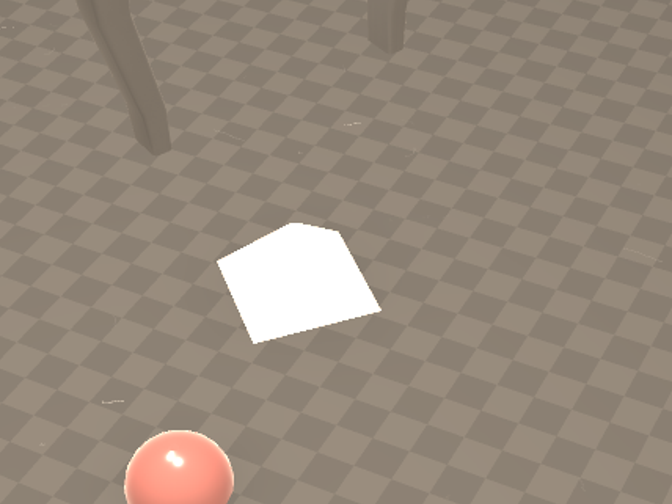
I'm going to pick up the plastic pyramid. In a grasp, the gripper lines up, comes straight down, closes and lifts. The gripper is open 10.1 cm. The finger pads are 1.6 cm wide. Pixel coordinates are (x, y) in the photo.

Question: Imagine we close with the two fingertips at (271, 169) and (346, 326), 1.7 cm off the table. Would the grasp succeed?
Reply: No.
